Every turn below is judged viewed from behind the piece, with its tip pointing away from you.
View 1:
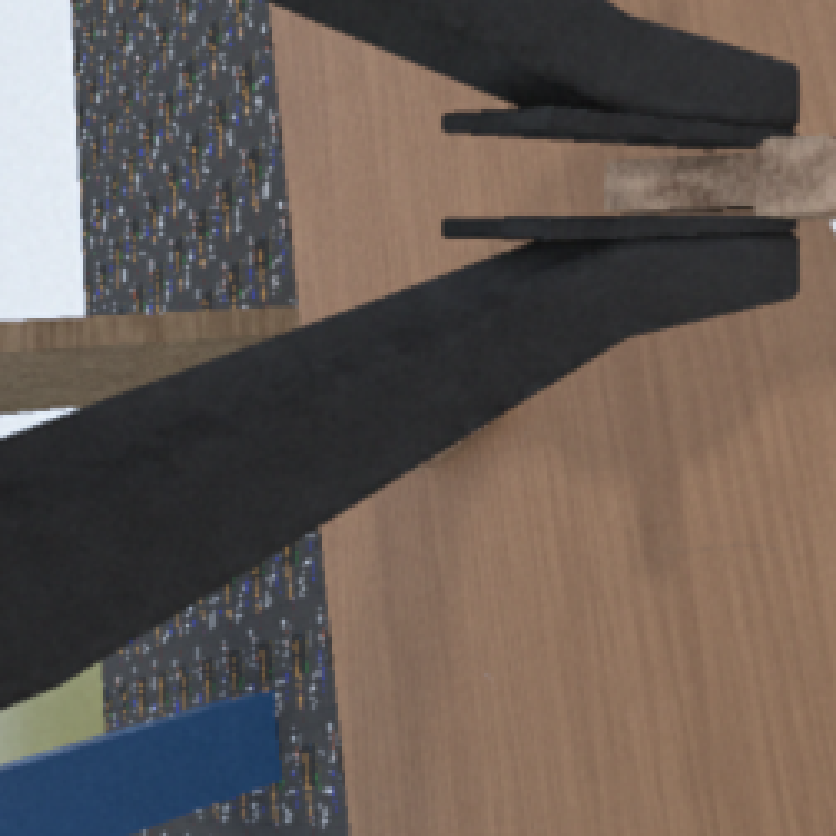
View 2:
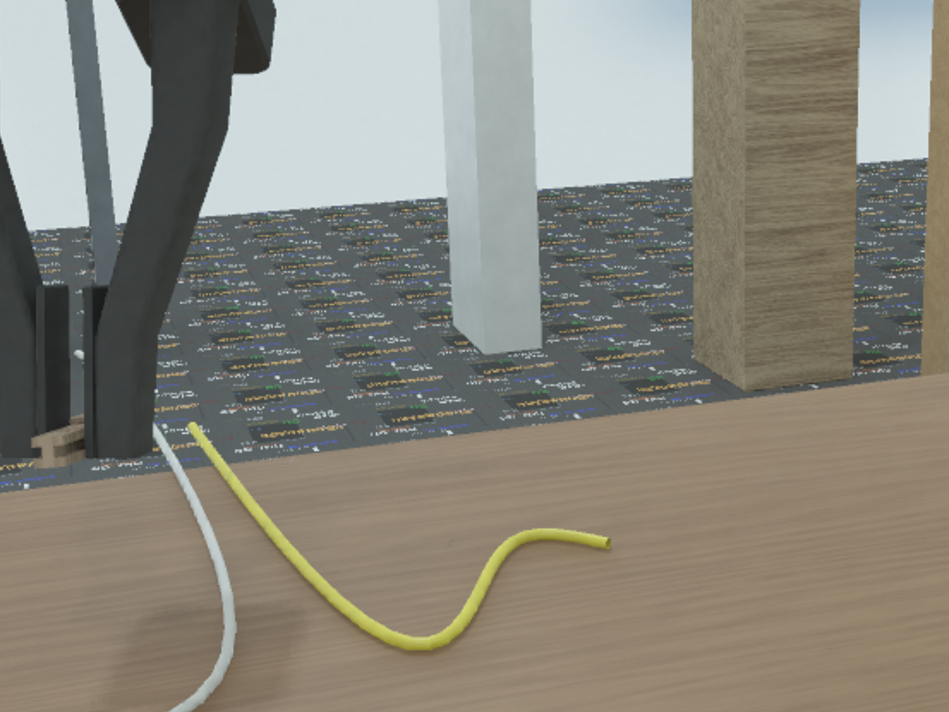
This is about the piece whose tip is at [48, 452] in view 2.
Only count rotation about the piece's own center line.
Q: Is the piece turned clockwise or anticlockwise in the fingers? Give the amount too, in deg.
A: Clockwise, 5°
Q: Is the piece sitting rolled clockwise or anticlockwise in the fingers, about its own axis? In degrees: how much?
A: Clockwise, 5°
